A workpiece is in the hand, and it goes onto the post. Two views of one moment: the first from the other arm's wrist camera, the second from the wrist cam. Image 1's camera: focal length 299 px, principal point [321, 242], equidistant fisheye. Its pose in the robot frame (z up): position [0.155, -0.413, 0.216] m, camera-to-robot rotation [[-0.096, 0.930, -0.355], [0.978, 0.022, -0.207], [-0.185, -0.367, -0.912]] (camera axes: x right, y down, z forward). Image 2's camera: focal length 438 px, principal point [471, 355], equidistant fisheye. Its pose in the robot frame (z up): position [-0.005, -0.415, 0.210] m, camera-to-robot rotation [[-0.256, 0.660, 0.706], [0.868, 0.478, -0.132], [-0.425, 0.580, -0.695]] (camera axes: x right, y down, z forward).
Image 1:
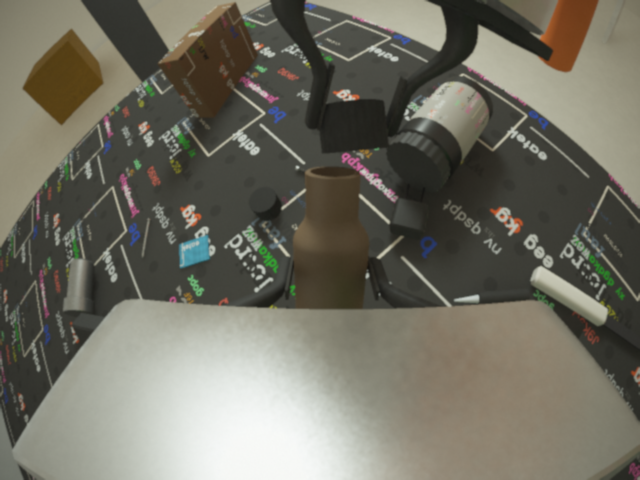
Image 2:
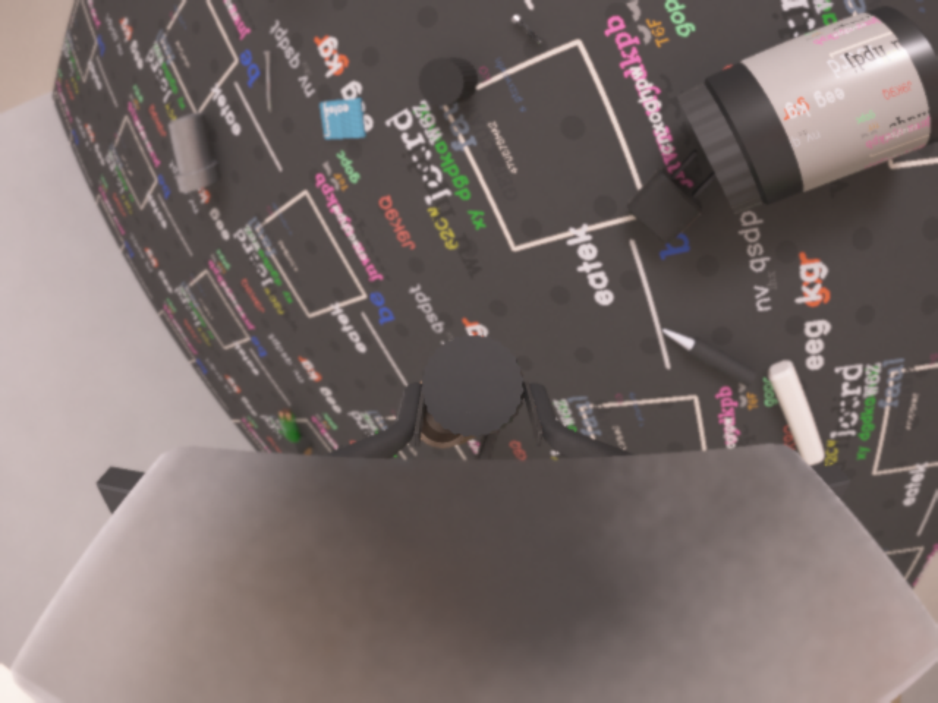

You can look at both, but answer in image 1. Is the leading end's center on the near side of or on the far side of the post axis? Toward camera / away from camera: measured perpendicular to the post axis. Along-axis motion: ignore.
Far side
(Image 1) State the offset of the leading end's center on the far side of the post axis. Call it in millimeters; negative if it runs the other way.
+12.3
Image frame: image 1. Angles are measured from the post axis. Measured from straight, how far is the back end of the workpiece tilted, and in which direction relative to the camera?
7.1°, away from the camera
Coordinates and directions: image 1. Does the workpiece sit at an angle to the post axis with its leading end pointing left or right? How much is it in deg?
Right, 8.1°
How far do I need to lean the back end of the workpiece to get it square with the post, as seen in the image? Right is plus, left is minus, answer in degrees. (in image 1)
8.1°
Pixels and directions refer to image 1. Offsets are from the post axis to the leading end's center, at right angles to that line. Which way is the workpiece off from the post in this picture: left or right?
right
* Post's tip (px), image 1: [333, 171]
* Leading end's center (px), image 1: [355, 150]
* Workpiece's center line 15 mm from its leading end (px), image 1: [350, 109]
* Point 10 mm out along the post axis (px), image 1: [333, 141]
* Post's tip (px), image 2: [441, 417]
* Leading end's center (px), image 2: [480, 390]
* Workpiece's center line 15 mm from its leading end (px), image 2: [472, 385]
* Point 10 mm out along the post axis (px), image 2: [436, 423]
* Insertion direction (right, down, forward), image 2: [0.06, -0.01, 1.00]
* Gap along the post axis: 5.8 mm
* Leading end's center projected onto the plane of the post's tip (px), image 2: [481, 388]
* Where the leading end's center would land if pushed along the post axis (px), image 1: [354, 165]
